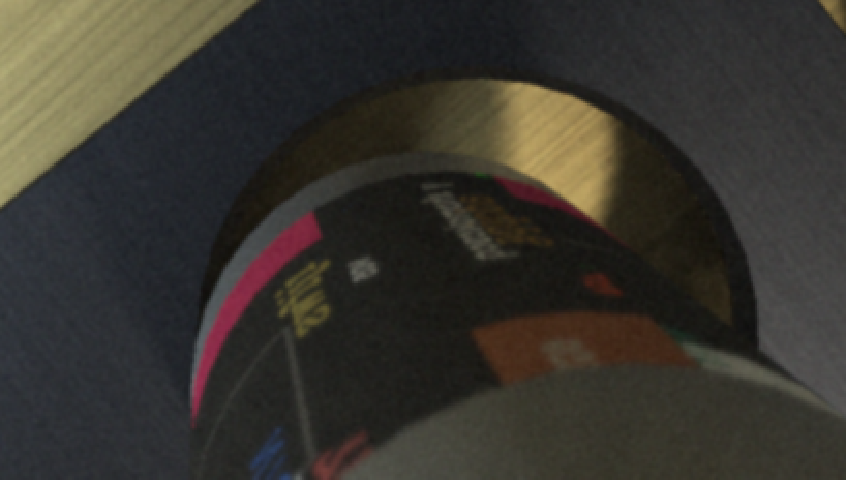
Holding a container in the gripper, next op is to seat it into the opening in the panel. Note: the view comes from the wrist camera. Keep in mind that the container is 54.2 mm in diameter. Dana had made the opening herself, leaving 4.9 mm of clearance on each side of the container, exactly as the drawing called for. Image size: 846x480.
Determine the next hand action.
Swing the container's back end 7.2° to the left, pivoting on its leading end. Shift the container 7.2 mm to the right. Then guide it straight in.
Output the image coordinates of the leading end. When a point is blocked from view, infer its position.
x=421, y=374
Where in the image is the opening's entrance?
x=475, y=342
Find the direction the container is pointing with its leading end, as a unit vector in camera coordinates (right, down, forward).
[-0.09, -0.04, 1.00]
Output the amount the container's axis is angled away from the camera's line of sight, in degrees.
23.8°
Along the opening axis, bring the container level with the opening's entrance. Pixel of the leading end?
x=419, y=362
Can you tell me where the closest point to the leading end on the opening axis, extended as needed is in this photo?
x=478, y=354
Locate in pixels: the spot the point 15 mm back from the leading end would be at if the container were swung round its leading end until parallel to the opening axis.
x=430, y=436
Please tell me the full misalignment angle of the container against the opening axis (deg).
7.3°
